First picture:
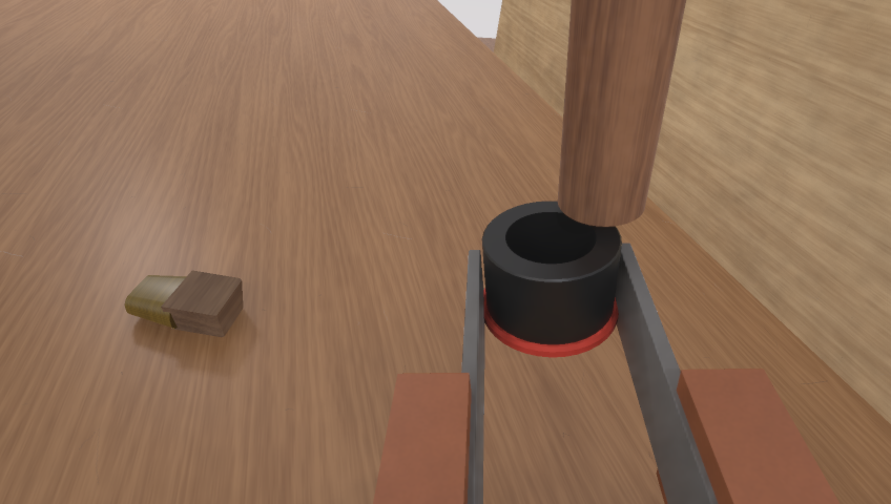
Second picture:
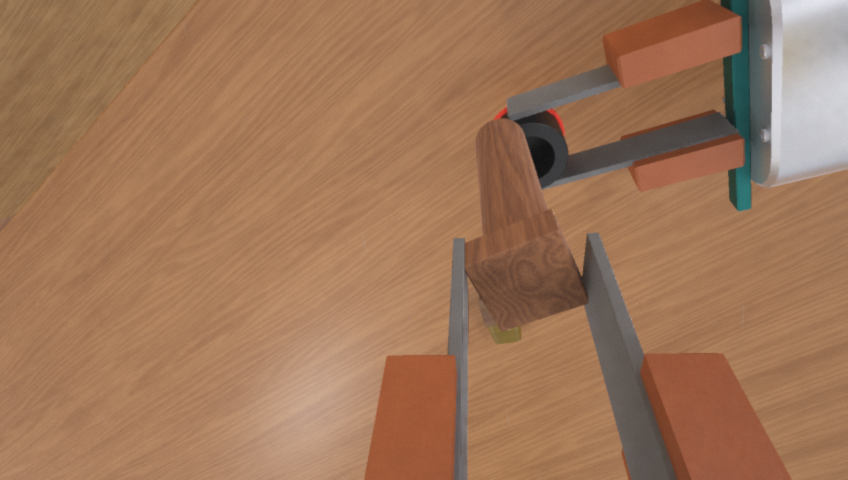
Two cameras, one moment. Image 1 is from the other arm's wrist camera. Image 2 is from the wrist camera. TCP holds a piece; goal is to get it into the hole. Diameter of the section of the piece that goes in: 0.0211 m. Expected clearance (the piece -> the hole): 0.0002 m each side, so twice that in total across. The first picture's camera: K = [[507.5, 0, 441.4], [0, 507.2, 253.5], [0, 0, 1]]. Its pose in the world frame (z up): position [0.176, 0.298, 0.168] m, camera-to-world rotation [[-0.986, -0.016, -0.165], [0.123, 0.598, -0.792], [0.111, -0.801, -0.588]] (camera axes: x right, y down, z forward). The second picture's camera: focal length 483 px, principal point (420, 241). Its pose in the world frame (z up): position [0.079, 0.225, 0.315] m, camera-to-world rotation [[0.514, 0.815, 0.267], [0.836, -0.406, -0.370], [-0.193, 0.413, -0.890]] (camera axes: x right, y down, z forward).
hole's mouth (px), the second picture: (529, 159)
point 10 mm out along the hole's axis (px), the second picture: (532, 169)

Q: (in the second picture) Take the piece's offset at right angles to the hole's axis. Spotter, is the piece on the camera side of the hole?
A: Yes

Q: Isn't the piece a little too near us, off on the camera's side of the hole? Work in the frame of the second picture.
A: Yes
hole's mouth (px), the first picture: (550, 236)
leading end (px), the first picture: (600, 201)
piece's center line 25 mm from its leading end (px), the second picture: (504, 167)

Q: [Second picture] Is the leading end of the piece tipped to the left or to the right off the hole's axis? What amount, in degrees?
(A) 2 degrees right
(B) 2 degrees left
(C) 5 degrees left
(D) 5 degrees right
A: B

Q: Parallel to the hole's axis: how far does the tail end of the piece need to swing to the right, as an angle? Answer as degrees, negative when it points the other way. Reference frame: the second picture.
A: -2
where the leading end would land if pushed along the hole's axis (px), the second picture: (499, 139)
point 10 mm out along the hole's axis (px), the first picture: (551, 200)
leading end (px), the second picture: (500, 142)
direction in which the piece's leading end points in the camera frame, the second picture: [0.06, -0.56, 0.83]
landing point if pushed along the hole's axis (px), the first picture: (599, 211)

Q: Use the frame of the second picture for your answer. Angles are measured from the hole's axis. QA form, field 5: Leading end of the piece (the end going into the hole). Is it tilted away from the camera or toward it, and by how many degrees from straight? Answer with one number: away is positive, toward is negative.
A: 2°

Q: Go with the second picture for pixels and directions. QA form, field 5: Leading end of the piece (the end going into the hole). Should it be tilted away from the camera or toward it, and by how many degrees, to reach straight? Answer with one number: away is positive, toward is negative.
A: -2°

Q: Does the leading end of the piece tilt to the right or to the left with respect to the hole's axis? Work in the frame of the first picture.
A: left

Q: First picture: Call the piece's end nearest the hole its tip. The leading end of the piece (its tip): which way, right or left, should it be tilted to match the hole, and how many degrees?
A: Right, 2°
